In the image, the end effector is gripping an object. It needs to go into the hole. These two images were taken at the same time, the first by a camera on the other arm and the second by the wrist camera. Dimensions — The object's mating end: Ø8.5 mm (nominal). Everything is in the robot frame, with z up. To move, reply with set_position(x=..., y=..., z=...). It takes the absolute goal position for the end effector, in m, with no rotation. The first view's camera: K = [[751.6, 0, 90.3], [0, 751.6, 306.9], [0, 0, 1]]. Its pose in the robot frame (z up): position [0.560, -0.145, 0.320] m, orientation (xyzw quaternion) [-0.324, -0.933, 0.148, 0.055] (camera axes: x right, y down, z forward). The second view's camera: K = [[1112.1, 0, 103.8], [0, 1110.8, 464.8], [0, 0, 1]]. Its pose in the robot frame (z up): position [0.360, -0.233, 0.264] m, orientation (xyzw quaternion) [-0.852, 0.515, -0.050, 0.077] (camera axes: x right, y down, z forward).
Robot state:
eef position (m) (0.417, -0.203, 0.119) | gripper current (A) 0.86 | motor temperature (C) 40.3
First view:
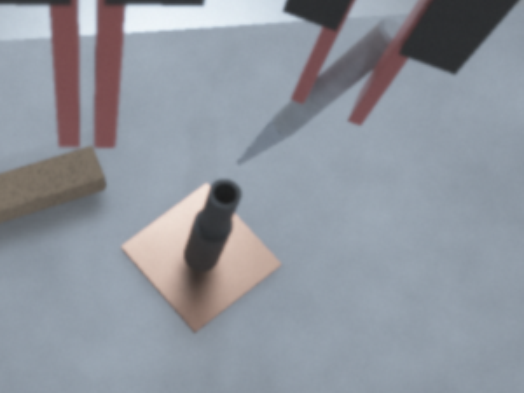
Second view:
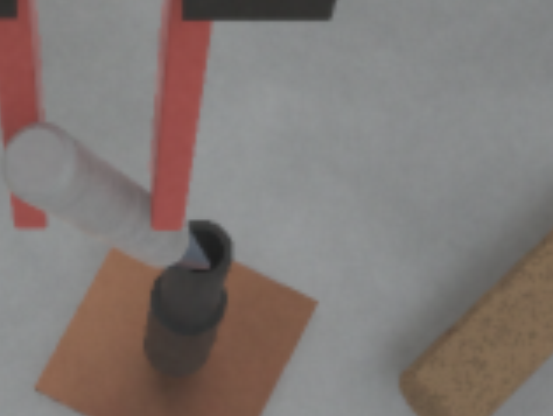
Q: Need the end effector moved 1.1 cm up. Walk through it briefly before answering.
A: Now at (0.417, -0.203, 0.119)
Move by (0.000, 0.000, 0.011)
x: 0.417 + 0.000 = 0.417
y: -0.203 + 0.000 = -0.203
z: 0.119 + 0.011 = 0.130
Answer: set_position(x=0.417, y=-0.203, z=0.130)
